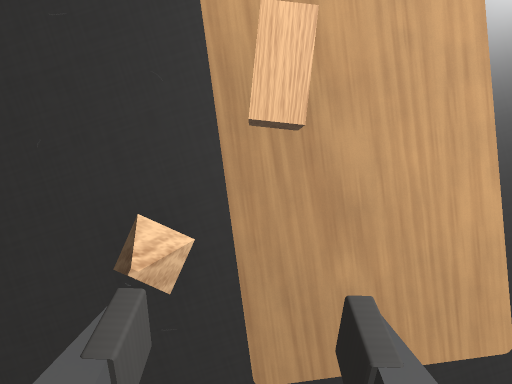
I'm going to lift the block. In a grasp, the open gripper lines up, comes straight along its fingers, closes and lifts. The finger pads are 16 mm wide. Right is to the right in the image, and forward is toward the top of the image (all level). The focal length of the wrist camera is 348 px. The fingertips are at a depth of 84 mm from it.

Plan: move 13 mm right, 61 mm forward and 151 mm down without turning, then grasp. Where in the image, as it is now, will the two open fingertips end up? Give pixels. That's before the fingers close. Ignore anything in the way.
(233, 129) and (303, 132)

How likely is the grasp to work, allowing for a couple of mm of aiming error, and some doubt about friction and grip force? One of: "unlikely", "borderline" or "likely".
unlikely
